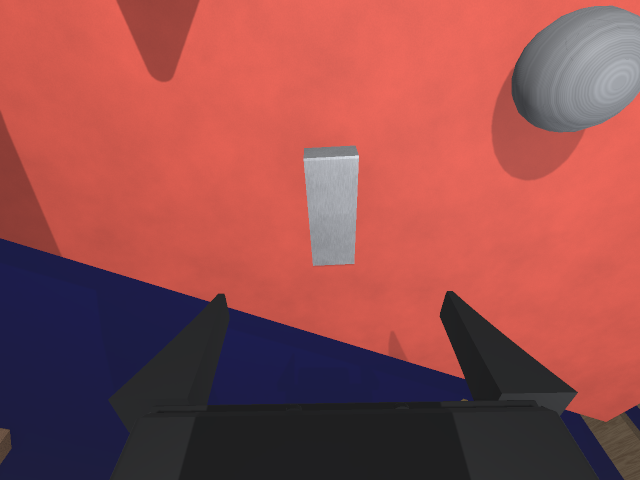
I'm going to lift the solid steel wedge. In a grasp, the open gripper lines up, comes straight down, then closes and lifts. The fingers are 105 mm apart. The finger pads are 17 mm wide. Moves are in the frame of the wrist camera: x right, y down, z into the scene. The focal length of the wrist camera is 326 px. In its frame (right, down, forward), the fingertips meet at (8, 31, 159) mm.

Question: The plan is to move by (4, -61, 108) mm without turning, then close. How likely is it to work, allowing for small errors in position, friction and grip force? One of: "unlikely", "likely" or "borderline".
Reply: likely
